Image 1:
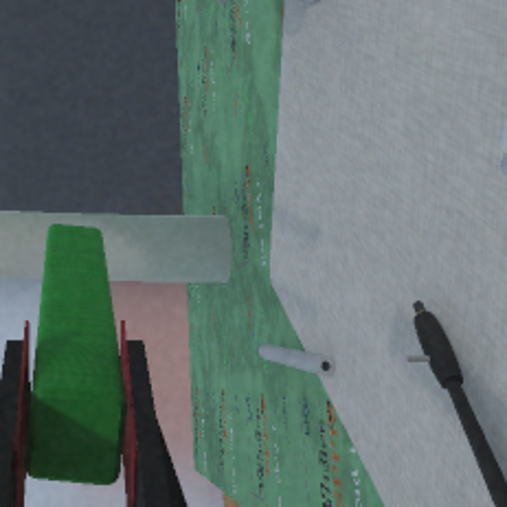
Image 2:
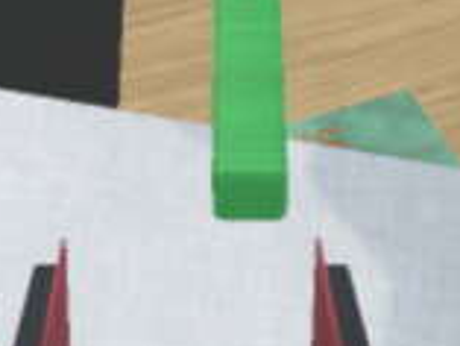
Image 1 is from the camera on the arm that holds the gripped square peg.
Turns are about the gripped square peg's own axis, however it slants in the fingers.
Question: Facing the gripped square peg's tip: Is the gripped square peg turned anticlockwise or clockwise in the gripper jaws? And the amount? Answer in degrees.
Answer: Anticlockwise, 6 degrees
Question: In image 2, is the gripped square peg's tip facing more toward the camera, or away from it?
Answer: Toward
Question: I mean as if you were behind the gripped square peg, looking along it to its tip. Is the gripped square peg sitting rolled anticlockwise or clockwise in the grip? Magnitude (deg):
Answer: Clockwise, 6 degrees
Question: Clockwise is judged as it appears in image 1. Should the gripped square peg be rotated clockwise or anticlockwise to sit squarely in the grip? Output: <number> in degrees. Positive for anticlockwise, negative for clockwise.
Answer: +6
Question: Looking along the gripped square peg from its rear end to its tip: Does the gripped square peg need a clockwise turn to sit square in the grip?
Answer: No
